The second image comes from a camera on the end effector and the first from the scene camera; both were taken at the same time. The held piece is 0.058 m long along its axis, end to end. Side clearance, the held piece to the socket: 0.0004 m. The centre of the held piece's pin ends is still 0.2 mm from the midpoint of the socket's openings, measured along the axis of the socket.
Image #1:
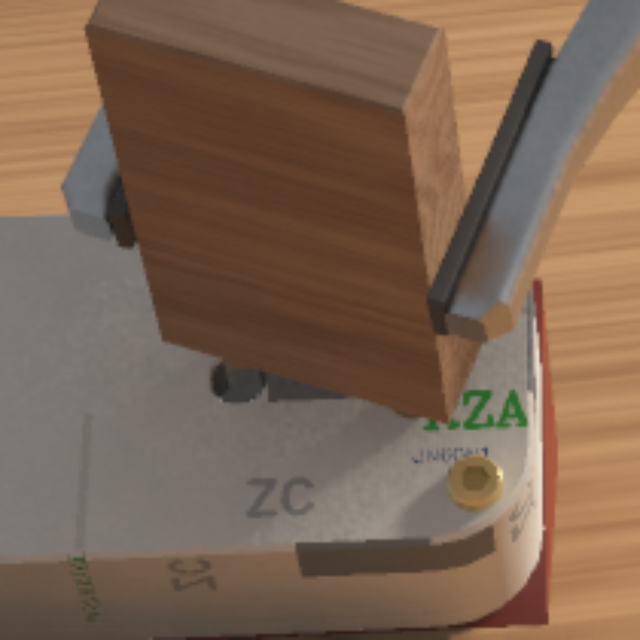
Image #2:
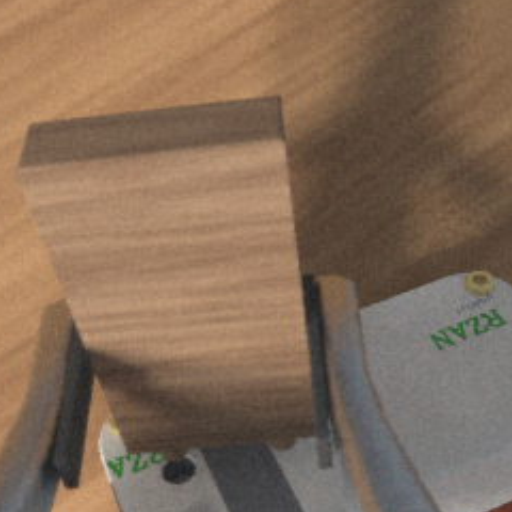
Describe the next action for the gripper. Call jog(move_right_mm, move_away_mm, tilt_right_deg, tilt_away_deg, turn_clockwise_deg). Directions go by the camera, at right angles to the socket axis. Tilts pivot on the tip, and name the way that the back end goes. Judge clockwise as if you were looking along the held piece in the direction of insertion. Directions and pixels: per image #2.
jog(0.1, -0.3, 0, 0, -21)
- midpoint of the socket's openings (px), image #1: (329, 373)
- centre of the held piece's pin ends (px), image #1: (329, 375)
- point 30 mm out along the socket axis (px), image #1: (297, 203)
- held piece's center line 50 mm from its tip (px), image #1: (273, 79)
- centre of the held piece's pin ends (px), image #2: (228, 446)
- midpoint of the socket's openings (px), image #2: (229, 448)
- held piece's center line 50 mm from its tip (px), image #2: (165, 190)
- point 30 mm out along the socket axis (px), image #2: (197, 315)
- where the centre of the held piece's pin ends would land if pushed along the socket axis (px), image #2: (228, 446)
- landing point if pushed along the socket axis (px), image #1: (329, 376)
